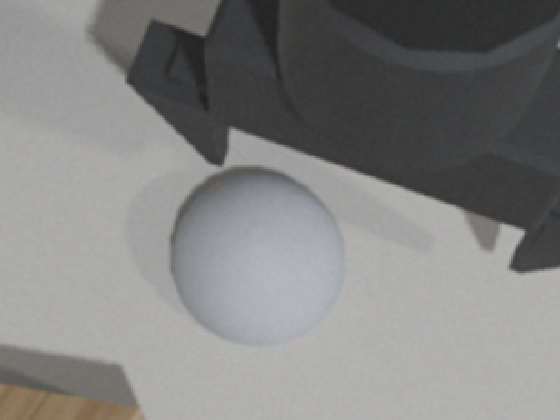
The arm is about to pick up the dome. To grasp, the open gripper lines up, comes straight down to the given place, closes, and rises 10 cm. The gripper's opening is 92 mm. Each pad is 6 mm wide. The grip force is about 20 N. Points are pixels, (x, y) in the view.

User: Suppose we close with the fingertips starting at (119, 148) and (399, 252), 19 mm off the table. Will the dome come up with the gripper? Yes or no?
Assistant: No
